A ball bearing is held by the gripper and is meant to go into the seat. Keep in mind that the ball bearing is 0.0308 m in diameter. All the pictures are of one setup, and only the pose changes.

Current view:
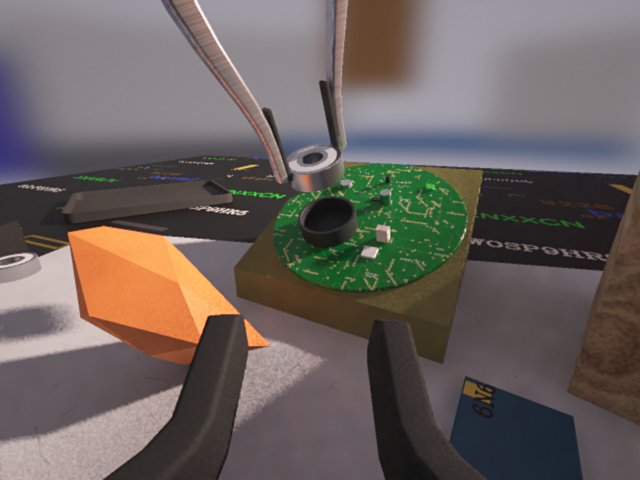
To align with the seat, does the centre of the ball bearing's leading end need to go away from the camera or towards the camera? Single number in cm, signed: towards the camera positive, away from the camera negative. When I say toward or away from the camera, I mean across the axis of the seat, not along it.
0.00
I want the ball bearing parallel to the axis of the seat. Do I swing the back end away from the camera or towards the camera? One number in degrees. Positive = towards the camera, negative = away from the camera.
0
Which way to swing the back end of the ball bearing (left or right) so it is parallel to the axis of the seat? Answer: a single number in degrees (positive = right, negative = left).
0
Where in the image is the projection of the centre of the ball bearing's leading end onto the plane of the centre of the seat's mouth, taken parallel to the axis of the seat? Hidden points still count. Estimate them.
(326,213)

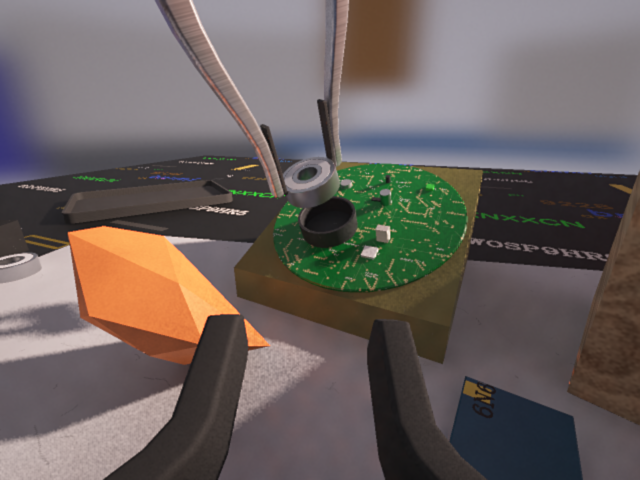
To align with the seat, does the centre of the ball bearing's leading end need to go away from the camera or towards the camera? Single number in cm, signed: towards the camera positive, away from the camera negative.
-0.12
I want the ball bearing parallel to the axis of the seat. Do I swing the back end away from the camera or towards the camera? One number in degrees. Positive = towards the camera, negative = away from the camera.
-2
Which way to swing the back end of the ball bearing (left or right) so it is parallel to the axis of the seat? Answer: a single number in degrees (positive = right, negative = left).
5
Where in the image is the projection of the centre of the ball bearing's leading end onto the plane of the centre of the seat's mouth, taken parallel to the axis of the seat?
(320,216)

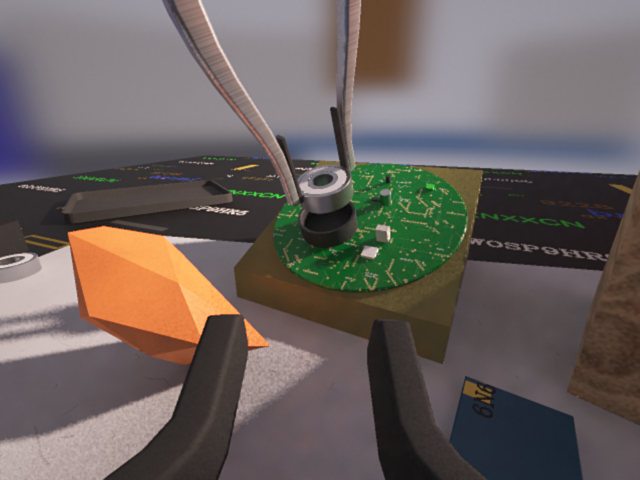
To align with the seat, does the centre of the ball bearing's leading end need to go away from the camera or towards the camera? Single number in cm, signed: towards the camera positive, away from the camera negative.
-0.39
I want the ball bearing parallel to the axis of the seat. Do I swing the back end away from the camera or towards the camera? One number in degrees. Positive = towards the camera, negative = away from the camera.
0
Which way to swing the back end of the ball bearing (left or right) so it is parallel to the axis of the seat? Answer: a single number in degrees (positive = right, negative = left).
0
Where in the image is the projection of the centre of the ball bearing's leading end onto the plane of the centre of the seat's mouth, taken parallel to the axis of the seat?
(331,216)

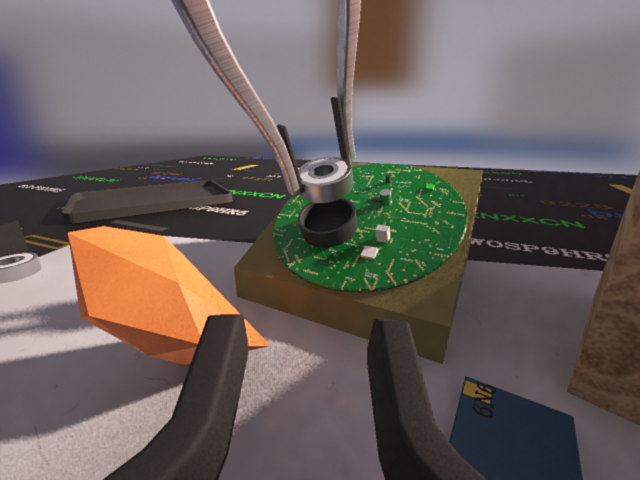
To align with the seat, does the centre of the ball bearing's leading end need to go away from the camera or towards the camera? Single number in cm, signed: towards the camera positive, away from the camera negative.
0.05
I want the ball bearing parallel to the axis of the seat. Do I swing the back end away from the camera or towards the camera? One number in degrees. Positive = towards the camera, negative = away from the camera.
1
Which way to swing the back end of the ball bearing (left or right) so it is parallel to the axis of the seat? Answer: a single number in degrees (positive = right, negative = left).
-2
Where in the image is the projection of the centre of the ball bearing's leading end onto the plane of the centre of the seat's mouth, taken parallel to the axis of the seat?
(332,211)

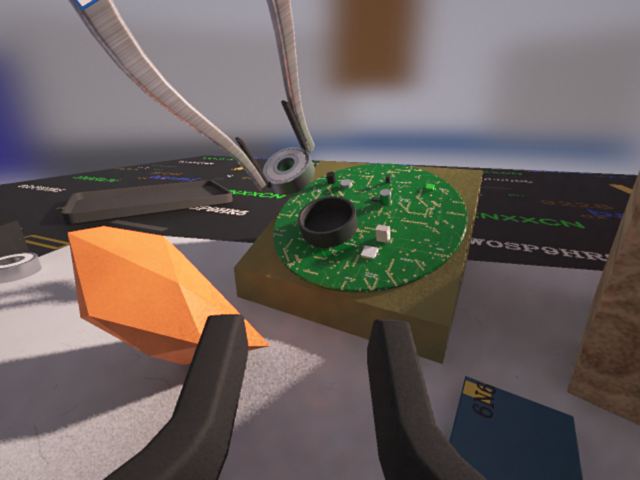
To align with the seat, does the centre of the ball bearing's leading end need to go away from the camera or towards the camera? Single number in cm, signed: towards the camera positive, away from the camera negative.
2.82
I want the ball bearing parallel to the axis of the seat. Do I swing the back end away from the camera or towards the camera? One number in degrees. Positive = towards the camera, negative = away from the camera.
-11
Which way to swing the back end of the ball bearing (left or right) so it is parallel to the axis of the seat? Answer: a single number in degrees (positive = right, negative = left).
8
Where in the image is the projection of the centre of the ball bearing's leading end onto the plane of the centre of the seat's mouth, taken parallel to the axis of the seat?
(297,194)

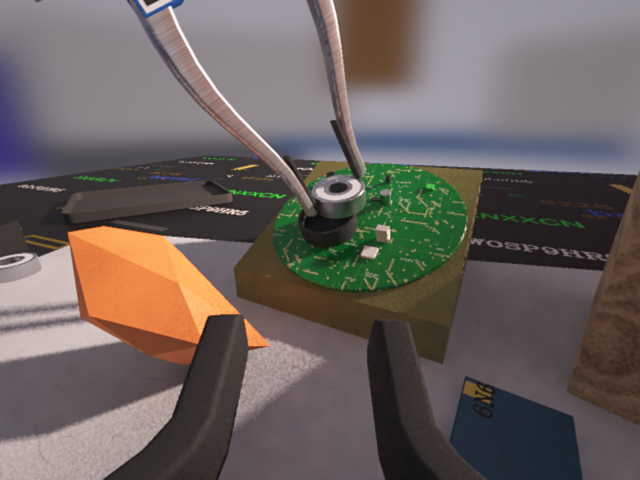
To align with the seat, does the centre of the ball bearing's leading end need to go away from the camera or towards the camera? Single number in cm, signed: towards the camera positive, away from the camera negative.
0.14
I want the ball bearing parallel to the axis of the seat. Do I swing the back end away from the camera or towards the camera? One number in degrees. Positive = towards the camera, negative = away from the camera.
3
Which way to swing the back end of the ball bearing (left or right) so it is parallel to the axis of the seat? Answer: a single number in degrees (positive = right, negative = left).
-4
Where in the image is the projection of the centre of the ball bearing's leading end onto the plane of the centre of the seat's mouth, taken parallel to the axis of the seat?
(341,208)

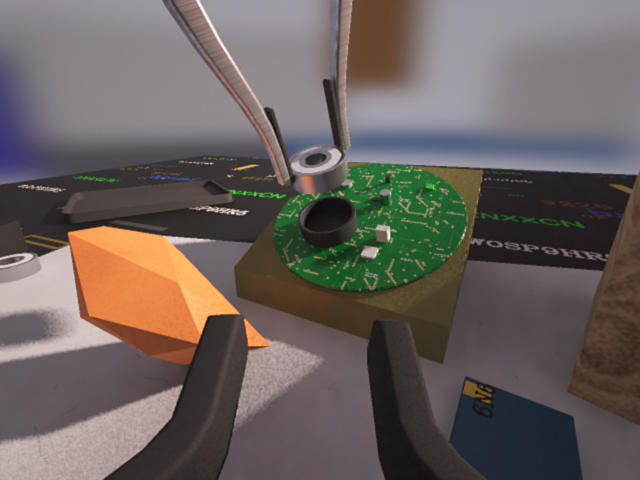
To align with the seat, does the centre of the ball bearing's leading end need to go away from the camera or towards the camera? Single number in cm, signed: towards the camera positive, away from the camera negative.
-0.45
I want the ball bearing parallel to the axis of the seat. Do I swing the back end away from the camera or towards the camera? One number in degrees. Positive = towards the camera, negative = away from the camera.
0
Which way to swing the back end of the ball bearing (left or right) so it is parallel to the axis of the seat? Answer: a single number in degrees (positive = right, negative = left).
0
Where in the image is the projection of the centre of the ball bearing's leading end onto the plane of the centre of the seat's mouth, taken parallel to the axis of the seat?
(329,217)
